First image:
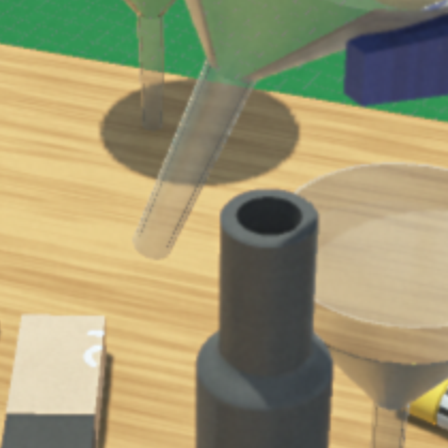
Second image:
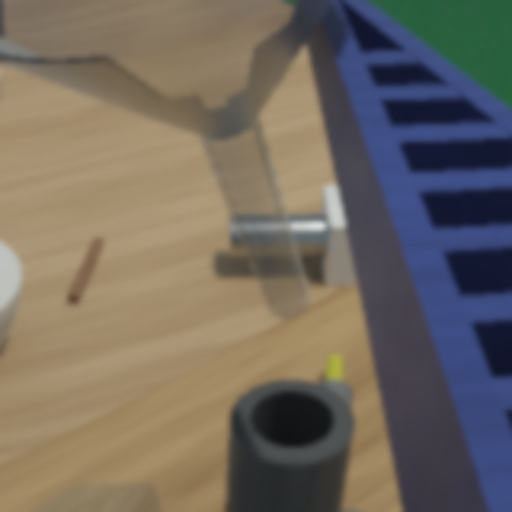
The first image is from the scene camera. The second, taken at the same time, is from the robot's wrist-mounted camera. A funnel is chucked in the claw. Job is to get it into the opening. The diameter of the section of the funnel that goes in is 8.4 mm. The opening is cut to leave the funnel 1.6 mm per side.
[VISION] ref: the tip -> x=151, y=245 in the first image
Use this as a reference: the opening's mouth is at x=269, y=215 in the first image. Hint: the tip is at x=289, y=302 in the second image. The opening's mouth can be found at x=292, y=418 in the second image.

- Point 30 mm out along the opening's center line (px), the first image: x=274, y=68
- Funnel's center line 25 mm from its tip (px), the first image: x=200, y=138
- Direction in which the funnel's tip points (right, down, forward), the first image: [-0.35, 0.67, 0.66]
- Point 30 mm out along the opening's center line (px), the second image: x=307, y=248
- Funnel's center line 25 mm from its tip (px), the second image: x=253, y=197
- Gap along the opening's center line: 2 mm
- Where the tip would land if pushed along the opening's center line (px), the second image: x=288, y=314
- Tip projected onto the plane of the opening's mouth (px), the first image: x=151, y=256

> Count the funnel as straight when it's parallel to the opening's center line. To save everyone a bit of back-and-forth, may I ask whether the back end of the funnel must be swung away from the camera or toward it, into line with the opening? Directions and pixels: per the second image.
Away

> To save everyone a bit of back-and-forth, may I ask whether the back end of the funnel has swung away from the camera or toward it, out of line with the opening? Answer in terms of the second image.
Toward

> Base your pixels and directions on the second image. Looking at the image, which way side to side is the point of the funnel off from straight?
Right

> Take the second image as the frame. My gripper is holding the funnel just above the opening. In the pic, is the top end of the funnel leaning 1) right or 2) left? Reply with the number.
2

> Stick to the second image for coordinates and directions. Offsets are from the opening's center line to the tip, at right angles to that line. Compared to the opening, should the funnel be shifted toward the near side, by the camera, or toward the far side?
Toward the near side, 23 mm.

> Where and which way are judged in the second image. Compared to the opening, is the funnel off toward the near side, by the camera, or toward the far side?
Toward the far side, 23 mm.

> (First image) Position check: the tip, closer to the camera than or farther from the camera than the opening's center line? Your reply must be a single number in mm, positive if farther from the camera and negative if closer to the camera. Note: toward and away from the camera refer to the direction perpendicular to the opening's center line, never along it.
-12
